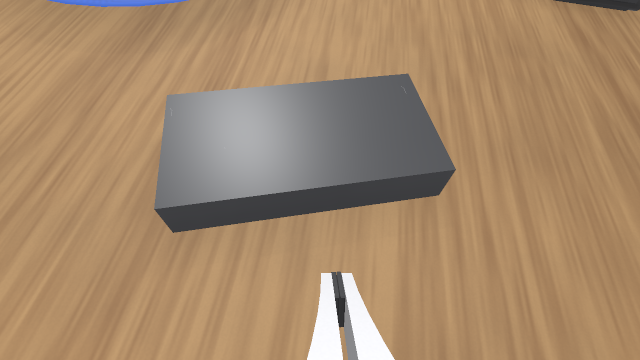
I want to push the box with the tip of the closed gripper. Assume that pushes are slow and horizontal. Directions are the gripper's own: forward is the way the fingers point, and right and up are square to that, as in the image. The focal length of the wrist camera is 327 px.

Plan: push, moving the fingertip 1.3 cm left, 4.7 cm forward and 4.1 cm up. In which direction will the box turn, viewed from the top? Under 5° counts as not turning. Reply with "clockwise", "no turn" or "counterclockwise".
no turn

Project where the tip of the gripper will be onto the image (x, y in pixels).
[301, 143]

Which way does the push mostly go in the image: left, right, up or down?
up

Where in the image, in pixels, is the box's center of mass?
[302, 145]
